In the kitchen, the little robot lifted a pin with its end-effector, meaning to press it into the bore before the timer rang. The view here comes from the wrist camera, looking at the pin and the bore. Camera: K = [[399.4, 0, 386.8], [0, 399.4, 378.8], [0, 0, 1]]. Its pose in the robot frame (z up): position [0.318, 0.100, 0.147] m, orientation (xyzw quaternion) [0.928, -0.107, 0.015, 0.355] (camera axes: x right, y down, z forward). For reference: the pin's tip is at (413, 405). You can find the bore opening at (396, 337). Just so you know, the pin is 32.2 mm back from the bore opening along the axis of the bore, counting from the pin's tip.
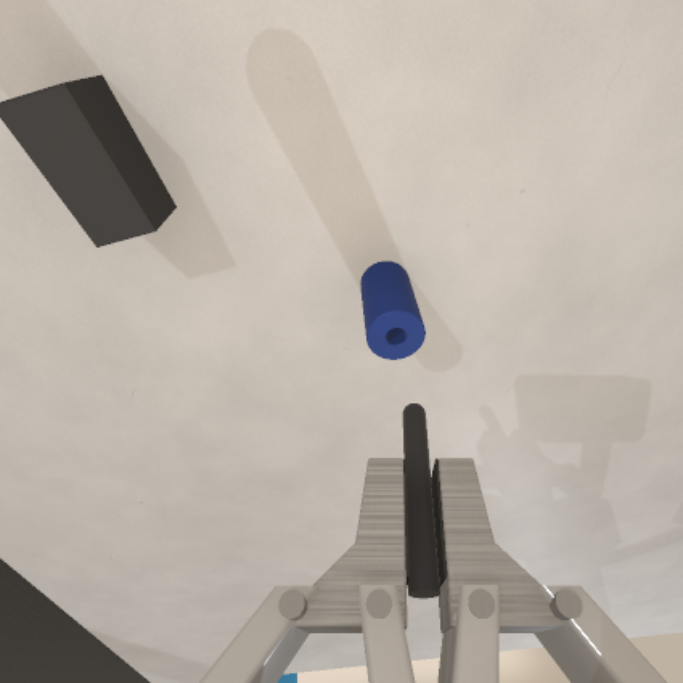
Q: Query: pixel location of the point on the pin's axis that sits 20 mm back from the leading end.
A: (417, 469)

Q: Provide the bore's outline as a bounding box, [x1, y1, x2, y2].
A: [385, 328, 406, 345]

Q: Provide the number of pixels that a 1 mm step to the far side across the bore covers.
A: 2.4

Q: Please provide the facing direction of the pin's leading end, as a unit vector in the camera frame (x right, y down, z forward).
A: [0.00, -0.74, 0.67]

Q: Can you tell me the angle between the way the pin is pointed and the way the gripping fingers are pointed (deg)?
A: 6

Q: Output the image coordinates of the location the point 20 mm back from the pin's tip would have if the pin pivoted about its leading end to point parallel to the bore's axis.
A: (426, 463)

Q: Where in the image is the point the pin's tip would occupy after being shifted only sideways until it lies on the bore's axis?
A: (410, 403)

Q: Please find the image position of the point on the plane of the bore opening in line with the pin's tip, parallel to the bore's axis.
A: (399, 338)

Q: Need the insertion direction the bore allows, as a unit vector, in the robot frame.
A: [0.00, 0.00, -1.00]

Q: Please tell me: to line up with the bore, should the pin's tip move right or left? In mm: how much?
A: 0.8 mm left

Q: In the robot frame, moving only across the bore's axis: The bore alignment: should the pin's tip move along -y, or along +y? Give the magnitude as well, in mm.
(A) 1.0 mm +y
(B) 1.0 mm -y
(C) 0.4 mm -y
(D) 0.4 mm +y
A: A

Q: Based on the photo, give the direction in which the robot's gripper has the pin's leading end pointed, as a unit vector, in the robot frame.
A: [0.12, 0.09, -0.99]

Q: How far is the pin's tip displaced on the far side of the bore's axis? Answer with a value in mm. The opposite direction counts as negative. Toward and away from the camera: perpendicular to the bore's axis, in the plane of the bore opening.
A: 1.0

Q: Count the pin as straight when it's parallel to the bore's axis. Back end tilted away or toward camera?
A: away

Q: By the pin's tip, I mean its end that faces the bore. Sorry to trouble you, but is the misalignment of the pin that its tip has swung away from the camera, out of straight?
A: No

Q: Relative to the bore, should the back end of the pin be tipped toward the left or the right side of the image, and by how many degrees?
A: Toward the right side, 7 degrees

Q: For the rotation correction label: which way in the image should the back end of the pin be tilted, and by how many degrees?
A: Right, 7°
